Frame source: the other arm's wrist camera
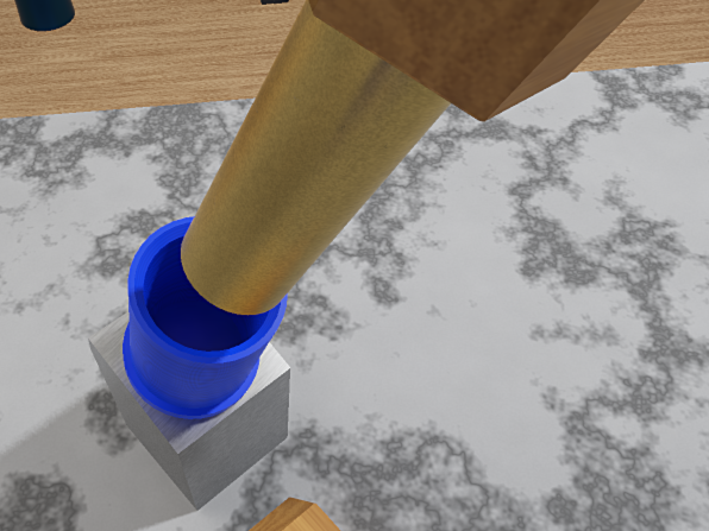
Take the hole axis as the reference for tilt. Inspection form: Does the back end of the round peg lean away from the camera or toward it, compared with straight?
The back end leans 11.7° away from the camera.

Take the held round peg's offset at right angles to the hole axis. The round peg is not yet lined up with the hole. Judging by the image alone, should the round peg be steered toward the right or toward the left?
Toward the left

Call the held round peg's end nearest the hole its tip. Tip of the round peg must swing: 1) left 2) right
2

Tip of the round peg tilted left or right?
Left

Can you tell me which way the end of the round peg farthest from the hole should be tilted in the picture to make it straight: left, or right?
Left

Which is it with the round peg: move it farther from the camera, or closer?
Move it farther from the camera, 0.6 mm.

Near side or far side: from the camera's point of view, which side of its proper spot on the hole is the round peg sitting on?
Near side

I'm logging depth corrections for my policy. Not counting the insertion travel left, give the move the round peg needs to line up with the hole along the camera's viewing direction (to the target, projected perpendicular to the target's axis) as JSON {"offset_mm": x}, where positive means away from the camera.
{"offset_mm": 0.6}
